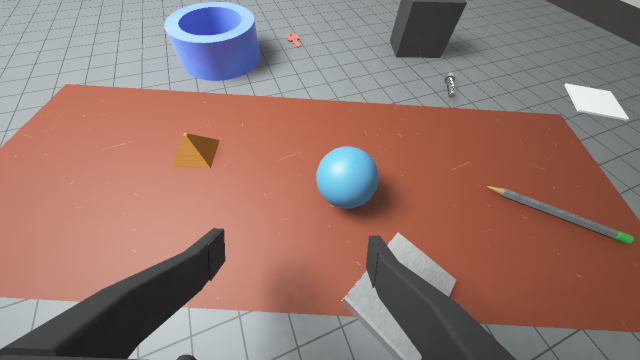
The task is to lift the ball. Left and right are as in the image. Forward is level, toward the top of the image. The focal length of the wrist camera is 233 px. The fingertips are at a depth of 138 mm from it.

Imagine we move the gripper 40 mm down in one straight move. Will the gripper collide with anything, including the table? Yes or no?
Yes

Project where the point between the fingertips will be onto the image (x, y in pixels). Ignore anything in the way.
[298, 264]

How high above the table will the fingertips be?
13 mm
